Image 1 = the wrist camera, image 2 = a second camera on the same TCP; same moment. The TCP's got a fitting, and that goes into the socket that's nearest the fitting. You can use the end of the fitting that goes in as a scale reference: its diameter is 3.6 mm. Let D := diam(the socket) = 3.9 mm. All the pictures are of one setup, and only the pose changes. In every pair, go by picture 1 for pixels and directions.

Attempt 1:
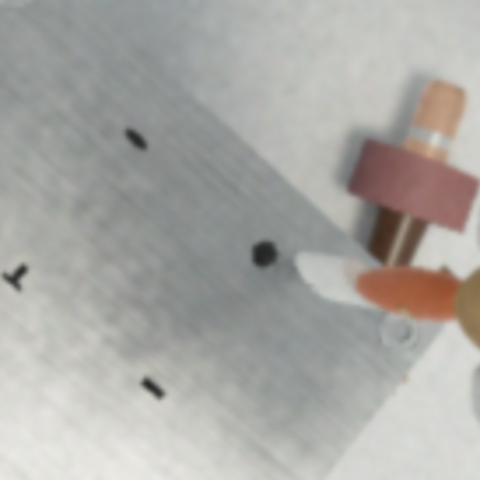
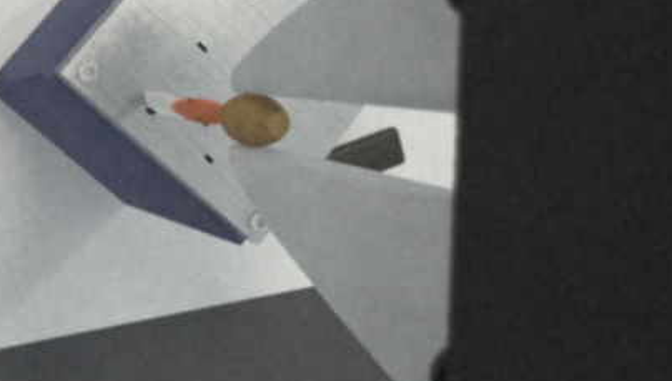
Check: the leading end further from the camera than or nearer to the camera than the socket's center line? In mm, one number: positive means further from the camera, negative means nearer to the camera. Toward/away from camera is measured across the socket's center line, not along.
3.7
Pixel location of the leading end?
(292, 271)
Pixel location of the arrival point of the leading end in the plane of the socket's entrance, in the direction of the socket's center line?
(288, 271)
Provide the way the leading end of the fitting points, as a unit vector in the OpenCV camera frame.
[-0.30, -0.01, 0.95]

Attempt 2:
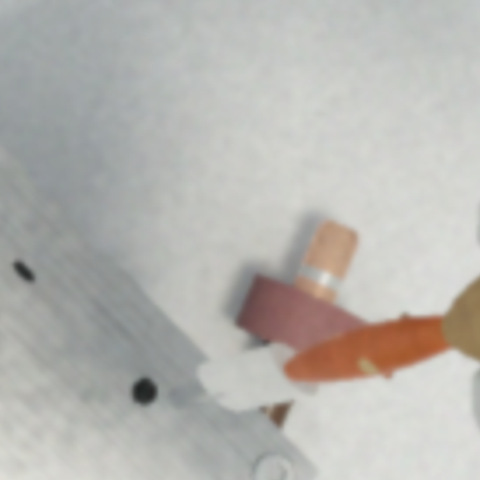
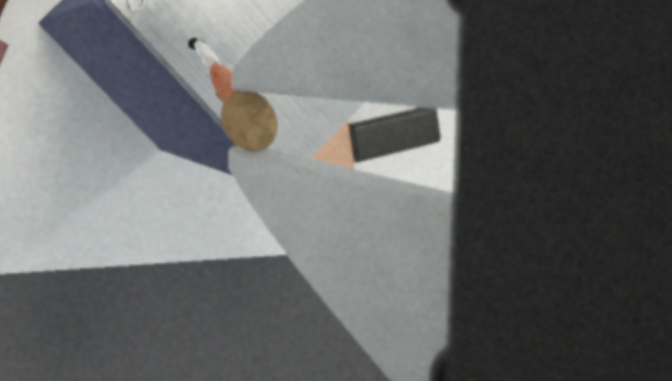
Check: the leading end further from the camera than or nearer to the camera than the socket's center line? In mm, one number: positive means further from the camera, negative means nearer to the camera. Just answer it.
1.6
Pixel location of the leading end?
(180, 397)
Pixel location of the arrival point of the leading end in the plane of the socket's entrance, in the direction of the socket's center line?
(156, 392)
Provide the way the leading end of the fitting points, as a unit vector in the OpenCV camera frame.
[-0.51, 0.20, 0.84]

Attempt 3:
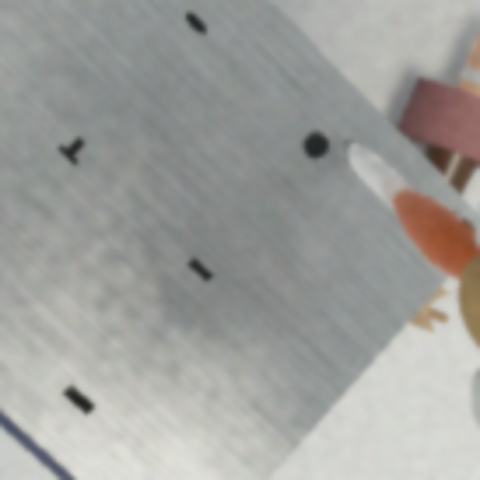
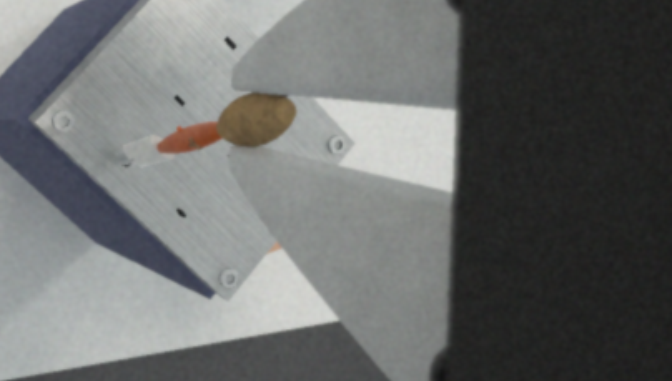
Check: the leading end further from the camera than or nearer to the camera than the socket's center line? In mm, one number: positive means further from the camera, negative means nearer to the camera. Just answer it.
3.5
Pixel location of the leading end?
(350, 149)
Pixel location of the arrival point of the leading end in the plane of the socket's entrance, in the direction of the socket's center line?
(341, 150)
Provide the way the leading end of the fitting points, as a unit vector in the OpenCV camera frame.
[-0.19, -0.23, 0.95]

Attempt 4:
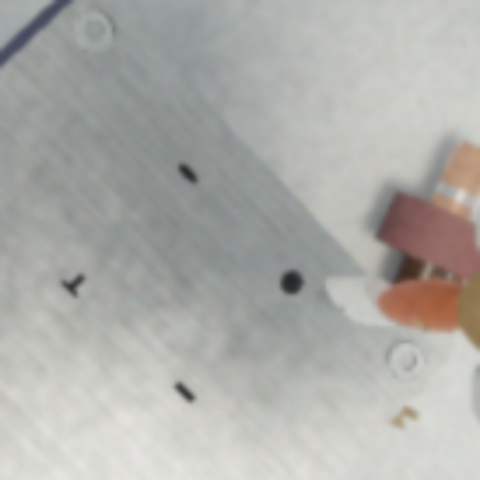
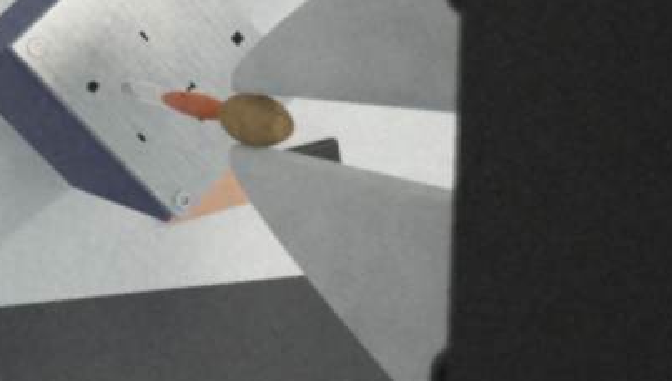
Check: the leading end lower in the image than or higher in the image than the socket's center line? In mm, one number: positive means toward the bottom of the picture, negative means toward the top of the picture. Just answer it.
1.1
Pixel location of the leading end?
(327, 298)
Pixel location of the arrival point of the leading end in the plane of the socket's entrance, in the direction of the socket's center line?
(276, 290)
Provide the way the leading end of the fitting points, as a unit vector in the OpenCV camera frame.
[-0.24, 0.04, 0.97]
